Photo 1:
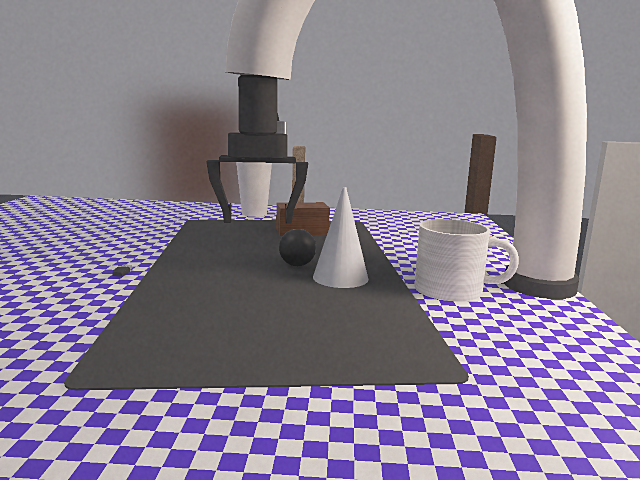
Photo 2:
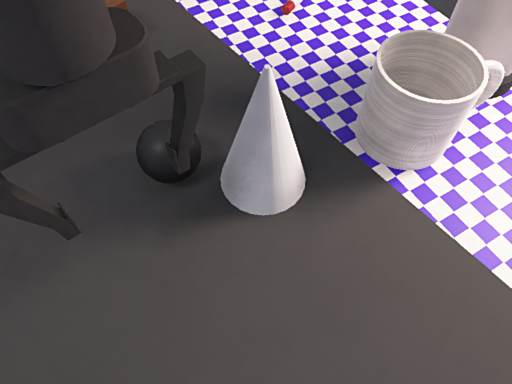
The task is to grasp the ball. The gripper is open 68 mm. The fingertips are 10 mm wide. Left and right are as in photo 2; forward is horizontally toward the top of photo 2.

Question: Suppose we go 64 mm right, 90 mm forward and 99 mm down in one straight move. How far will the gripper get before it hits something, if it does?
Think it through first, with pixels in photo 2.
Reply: Path of the gripper's tip: (129, 197) to (238, 172)
Height above the table: 74 mm to -24 mm
After 58 mm, a finger hits the cone at (232, 161).
Answer: About 58 mm
